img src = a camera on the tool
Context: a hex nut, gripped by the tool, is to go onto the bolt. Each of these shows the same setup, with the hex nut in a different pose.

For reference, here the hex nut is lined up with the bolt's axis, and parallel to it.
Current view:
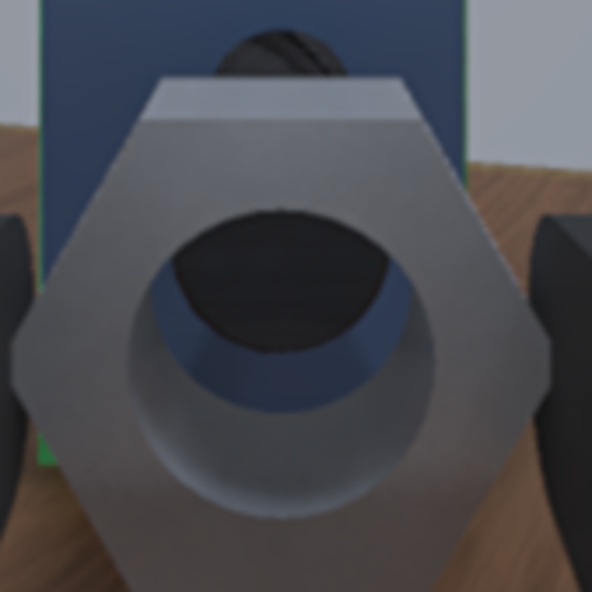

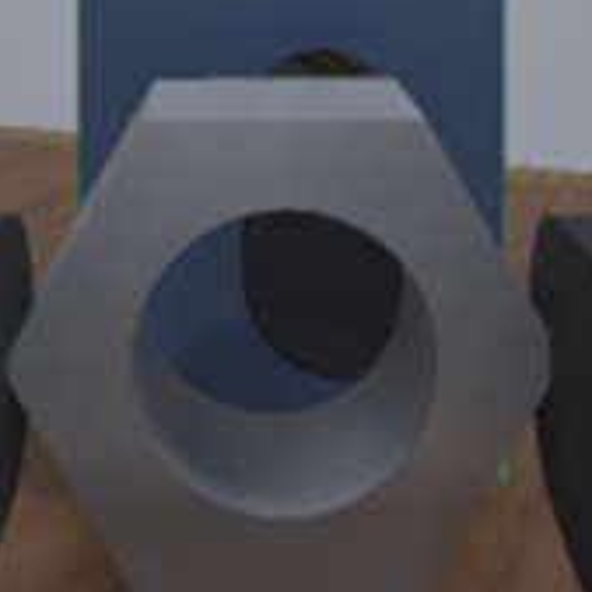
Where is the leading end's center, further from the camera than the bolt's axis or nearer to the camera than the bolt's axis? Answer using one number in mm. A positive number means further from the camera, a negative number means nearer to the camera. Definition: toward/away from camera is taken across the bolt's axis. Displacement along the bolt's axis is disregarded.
-3.3
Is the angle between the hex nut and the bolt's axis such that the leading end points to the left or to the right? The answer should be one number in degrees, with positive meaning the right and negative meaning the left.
-2.1
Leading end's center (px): (274, 283)

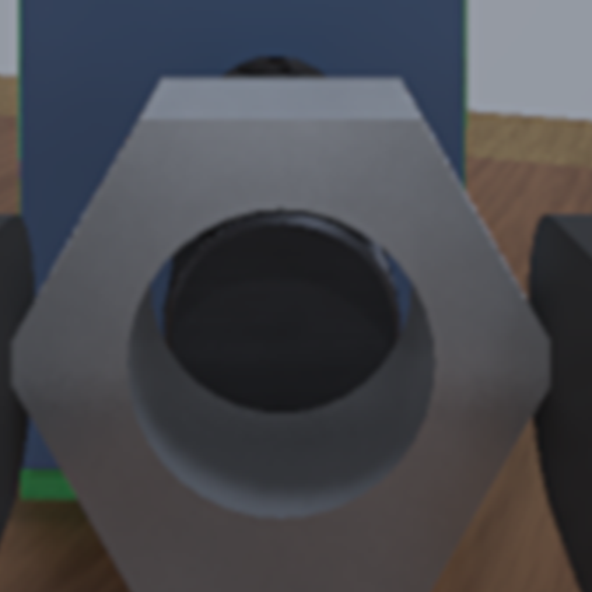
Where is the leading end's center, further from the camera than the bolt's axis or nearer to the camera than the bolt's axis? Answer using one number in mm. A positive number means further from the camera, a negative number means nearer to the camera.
-5.1
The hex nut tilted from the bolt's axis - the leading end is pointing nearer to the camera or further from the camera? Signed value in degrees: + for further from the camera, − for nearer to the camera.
2.2
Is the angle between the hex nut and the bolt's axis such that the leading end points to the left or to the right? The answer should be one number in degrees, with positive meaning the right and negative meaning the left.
0.9
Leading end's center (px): (281, 283)

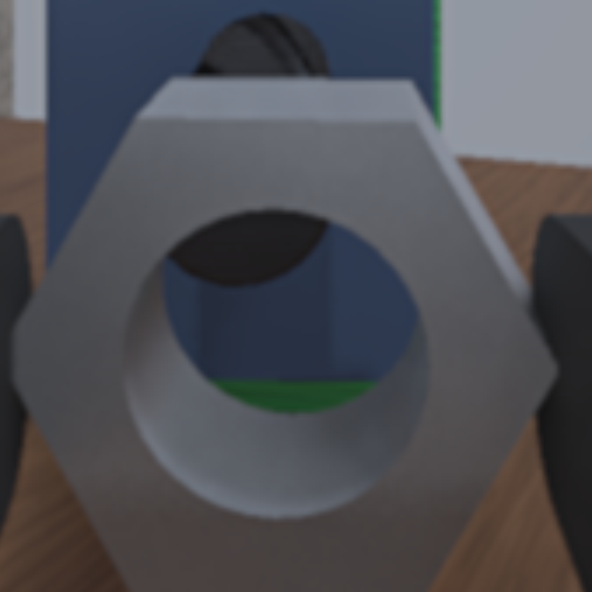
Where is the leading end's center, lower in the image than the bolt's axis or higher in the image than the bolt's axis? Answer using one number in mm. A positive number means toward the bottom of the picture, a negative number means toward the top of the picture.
0.4
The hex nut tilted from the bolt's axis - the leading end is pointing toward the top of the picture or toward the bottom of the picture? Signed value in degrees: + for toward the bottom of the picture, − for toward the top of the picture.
0.1
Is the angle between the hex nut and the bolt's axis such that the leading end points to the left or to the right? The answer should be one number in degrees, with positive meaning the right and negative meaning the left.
2.4
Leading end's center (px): (291, 284)
